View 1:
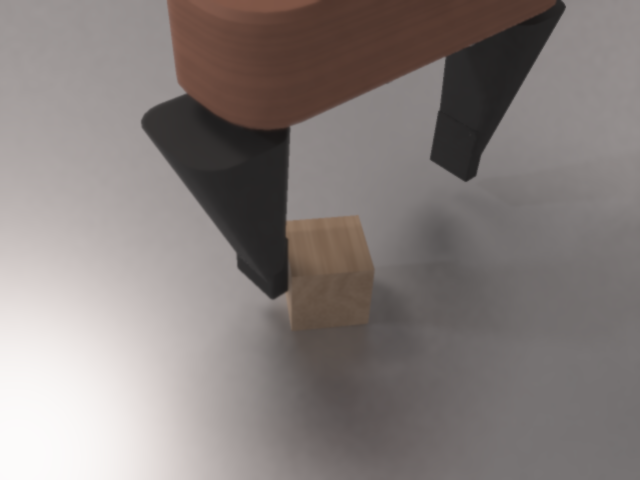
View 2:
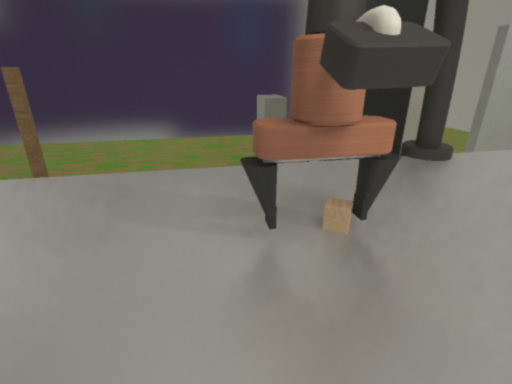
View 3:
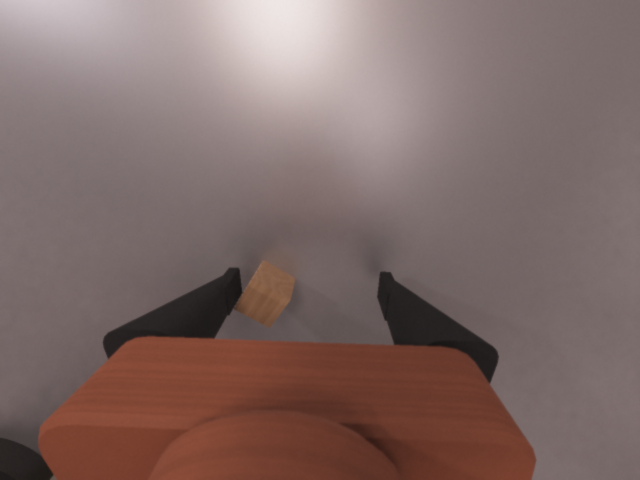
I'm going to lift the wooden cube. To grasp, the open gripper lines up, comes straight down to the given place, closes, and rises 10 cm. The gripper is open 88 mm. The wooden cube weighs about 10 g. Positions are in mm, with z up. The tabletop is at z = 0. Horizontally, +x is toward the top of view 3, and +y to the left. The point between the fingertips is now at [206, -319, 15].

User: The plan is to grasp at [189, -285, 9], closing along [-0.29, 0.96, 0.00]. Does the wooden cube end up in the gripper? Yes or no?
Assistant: Yes
